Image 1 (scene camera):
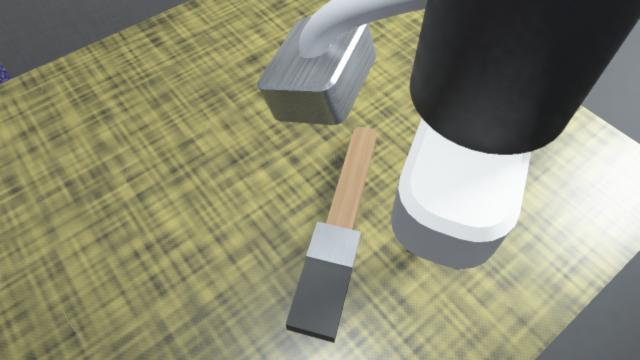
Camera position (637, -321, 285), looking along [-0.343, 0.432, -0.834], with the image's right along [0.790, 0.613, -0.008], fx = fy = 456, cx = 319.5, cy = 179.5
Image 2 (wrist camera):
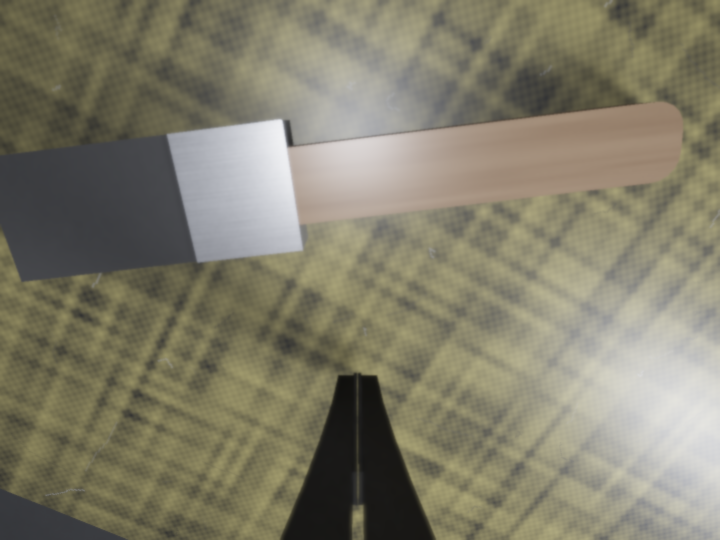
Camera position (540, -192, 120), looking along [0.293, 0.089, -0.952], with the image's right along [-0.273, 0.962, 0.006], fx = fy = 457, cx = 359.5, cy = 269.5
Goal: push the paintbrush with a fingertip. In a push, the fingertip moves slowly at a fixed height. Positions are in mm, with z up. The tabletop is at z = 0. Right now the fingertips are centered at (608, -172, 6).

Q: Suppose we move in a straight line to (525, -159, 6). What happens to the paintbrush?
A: It slides, and turns counterclockwise by about 15° (seen from above).
